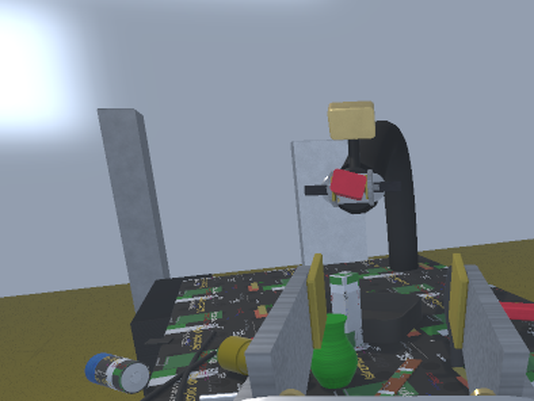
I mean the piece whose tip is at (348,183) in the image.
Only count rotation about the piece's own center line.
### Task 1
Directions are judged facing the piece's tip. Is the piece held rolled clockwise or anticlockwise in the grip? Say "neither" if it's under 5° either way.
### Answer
clockwise
